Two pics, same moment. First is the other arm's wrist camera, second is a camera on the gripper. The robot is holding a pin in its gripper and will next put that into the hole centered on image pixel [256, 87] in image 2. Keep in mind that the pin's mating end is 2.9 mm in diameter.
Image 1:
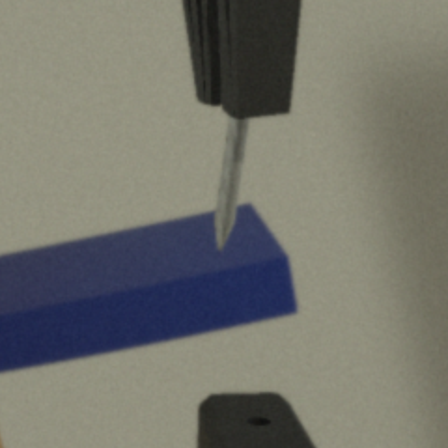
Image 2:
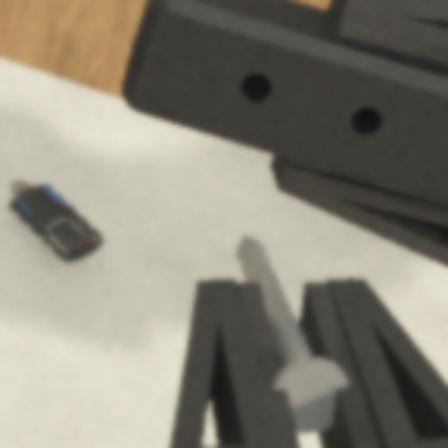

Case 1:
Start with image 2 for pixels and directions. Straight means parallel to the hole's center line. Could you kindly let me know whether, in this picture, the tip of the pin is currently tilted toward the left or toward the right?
The tip is tilted toward the left.
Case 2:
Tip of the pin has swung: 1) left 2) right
1
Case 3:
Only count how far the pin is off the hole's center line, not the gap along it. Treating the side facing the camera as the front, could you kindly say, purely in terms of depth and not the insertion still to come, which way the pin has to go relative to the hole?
Toward the front
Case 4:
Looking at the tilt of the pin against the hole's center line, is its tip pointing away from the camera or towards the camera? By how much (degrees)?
4 degrees away
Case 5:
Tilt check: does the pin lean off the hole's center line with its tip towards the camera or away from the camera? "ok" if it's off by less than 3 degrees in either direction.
Away
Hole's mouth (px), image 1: [258, 421]
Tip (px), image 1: [219, 250]
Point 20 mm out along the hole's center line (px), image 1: [264, 294]
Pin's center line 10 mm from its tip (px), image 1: [229, 183]
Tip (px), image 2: [244, 237]
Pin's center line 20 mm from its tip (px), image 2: [275, 312]
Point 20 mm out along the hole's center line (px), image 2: [256, 149]
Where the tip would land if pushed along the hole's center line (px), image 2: [245, 144]
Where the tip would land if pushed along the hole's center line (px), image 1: [214, 425]
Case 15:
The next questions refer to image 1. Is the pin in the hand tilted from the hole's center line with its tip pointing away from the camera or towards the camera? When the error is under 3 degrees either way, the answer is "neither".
Away
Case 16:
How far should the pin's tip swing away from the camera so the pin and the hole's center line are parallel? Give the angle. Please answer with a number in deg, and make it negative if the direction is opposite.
-6
